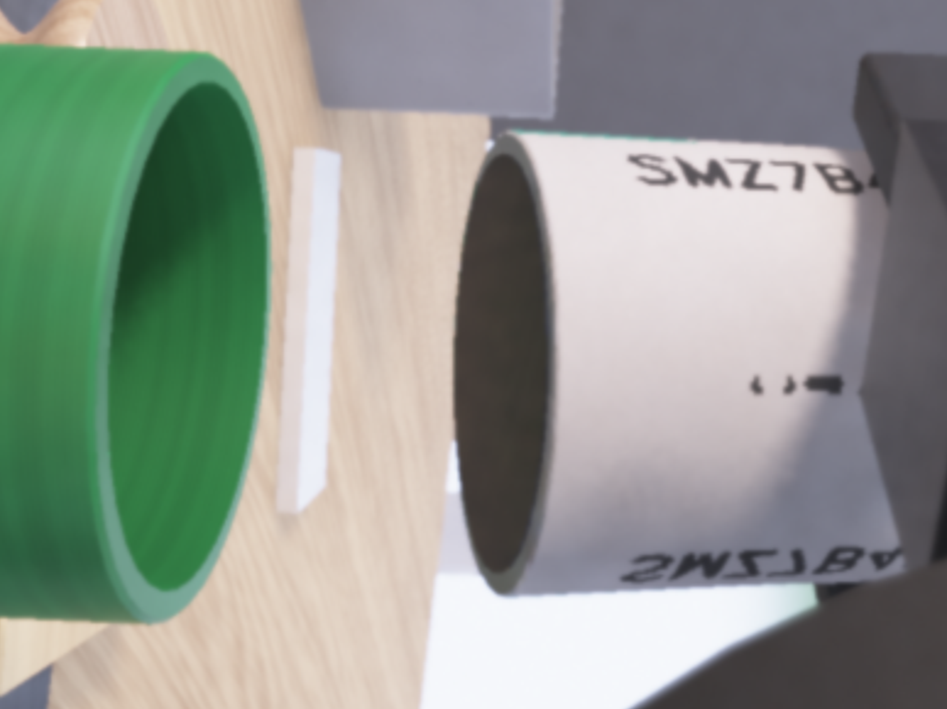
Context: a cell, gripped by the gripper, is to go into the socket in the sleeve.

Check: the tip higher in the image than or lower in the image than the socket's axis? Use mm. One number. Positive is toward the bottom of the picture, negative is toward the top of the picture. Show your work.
Tip at (493, 358), socket at (202, 330)
Gap along the axis ≈ 21.0 mm
Pushed straight in, it lands at (202, 346)
Its miss has a component of 16.2 px toward the bottom of the picture
Scale that way ≈ 14.01 px/mm
Offset = 16.2 / 14.01 = 1.2 mm
Final answer: 1.2
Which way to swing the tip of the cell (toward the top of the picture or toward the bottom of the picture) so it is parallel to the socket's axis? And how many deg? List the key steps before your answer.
Tip at (493, 358)
20 mm back along its center line: (748, 359)
If it were straight, that would be at (770, 370)
The difference has a component of 9.4 px toward the top of the picture
At about 13.61 px/mm, that's 9.4 / 13.61 = 0.7 mm
Its rear end leans asin(0.7 / 20) = 2° that way, so its tip points toward the bottom of the picture
Final answer: 2 degrees up
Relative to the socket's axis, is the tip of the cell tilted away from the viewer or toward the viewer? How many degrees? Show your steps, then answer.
If it were straight, the cell would be seen about 86° from end-on
It's seen about 103° from end-on
Its rear end leans 103 - 86 = 17° away from the viewer, so its tip points toward the viewer
Final answer: 17 degrees toward
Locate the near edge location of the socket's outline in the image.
(111, 324)
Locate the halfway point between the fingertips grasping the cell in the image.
(883, 299)
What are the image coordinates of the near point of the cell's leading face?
(553, 359)
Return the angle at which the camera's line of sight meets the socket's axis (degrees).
73
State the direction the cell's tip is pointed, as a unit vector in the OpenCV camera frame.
[-0.96, -0.05, -0.29]
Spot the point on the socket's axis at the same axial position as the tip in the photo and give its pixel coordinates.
(493, 342)
